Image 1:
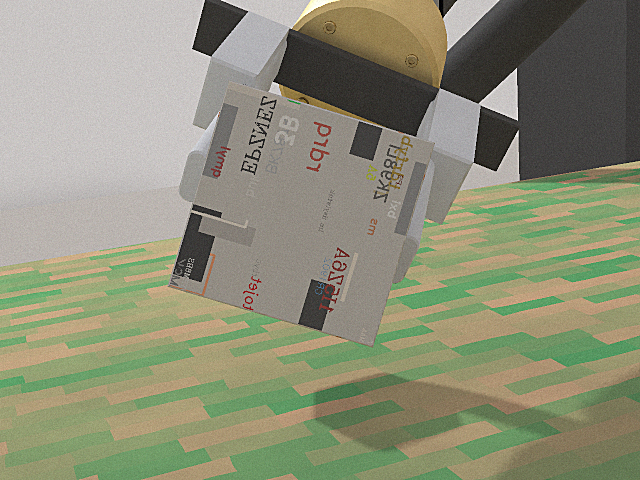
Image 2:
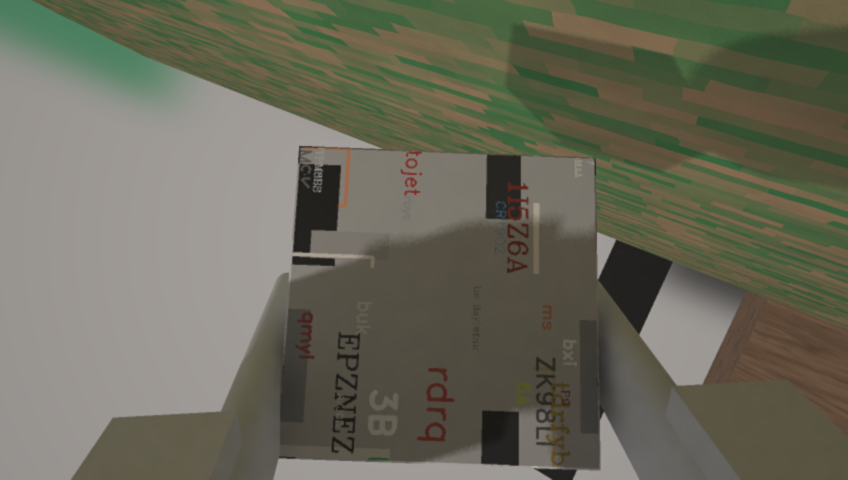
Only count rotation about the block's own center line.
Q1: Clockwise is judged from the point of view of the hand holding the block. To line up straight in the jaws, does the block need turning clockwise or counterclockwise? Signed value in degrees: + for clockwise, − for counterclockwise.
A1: -5
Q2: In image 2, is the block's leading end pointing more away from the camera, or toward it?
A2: Away
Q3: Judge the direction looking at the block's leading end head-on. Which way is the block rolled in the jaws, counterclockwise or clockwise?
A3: Counterclockwise
